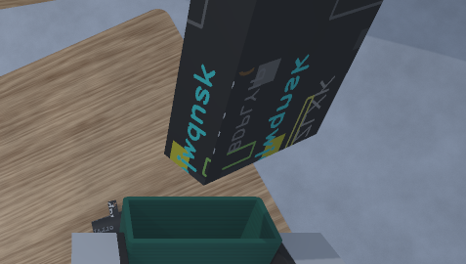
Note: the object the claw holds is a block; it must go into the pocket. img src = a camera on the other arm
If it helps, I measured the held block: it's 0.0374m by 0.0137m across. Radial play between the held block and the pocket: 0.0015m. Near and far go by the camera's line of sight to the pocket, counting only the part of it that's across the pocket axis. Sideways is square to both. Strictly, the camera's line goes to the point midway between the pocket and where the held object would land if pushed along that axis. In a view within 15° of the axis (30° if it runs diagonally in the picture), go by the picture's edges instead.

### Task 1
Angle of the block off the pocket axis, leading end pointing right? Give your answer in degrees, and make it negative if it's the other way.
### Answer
0
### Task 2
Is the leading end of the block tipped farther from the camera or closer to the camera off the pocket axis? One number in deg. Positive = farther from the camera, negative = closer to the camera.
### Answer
2
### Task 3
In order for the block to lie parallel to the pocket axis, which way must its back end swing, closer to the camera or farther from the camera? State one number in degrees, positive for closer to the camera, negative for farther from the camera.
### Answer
-2
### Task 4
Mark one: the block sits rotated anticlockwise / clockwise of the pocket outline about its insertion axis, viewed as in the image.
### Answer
anticlockwise
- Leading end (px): (241,144)
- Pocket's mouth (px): (198,218)
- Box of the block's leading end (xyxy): [163, 110, 316, 186]
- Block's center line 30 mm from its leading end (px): (287,9)
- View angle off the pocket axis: 49°
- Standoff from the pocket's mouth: 27 mm
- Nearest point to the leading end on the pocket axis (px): (222,140)
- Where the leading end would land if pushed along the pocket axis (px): (214,222)
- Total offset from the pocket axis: 5 mm
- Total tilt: 2°
